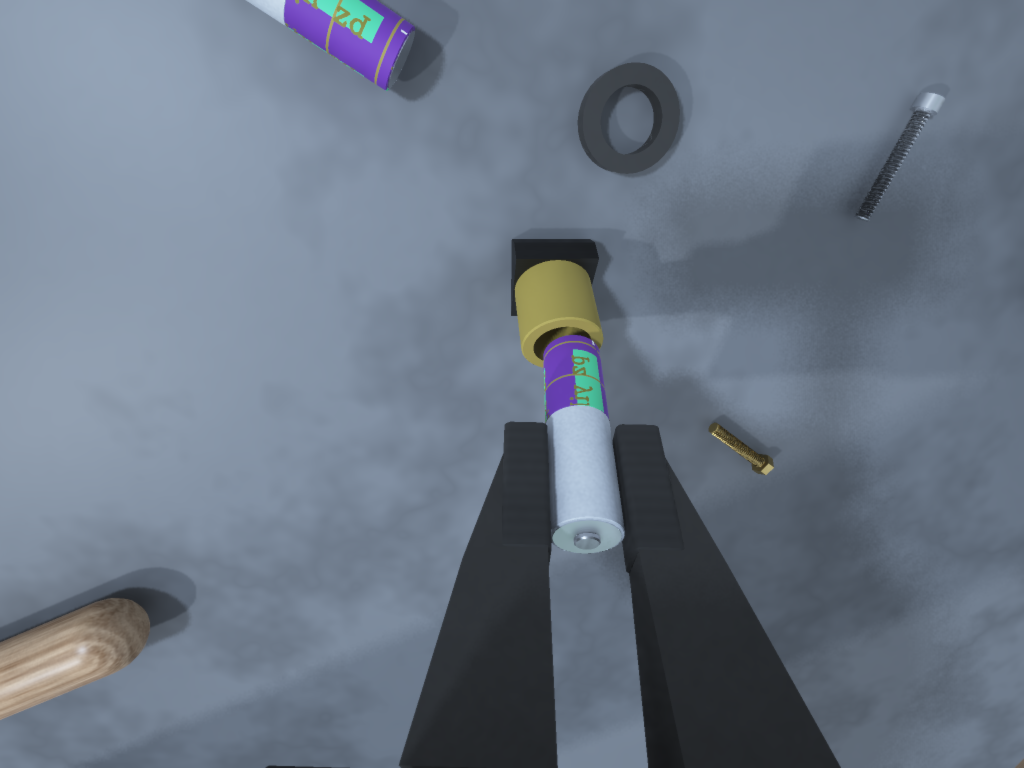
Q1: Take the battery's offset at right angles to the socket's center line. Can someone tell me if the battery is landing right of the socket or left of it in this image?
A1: It's landing right of it.
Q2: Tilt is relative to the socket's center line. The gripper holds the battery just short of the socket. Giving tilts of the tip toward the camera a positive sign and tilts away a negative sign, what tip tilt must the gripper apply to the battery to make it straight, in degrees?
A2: +11°
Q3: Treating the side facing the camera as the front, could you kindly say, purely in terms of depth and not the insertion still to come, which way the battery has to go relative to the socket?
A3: Toward the front
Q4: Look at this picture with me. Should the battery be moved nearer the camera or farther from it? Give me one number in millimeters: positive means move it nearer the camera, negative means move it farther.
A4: +2.7 mm
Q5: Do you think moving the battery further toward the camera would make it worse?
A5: No
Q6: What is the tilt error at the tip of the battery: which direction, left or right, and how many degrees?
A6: Right, 4°
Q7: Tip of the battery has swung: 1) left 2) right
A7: 2
